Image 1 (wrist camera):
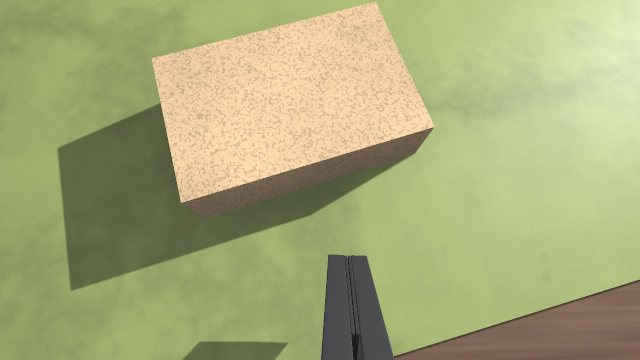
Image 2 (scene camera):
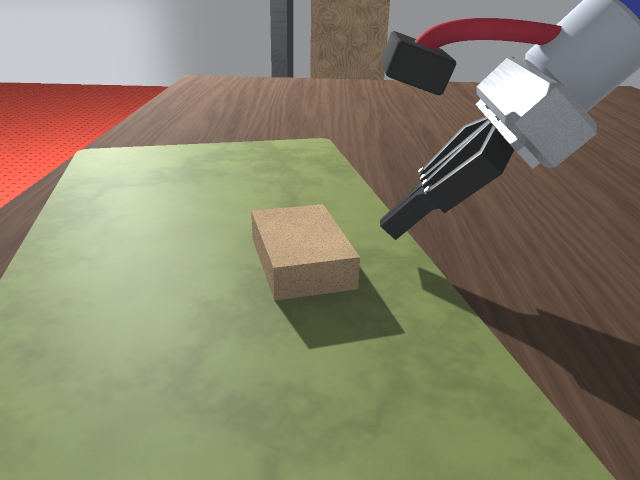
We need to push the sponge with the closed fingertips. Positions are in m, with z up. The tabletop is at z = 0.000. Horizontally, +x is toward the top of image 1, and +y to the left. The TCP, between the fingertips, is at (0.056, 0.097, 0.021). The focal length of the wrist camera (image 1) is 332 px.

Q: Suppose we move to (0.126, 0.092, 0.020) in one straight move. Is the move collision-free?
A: No
